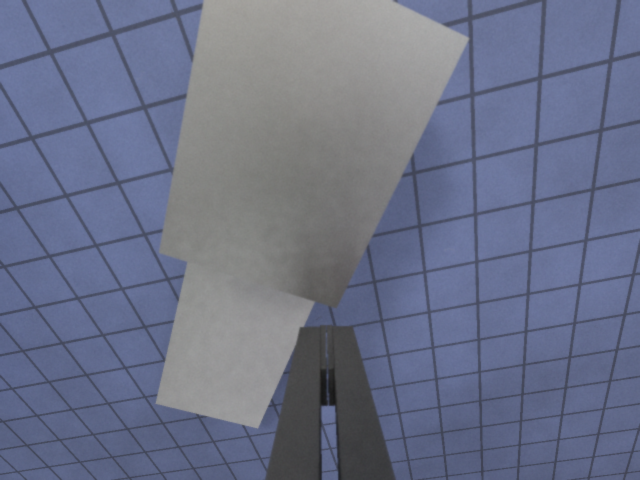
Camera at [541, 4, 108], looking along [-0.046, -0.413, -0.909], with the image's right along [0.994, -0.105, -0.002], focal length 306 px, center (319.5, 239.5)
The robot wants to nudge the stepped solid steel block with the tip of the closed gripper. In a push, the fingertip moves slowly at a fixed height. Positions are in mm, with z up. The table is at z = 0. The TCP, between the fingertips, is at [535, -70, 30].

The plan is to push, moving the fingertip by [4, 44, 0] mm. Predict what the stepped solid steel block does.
It slides, and turns counterclockwise by about 15° (seen from above).

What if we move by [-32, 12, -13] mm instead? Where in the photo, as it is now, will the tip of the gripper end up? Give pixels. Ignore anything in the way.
[234, 298]
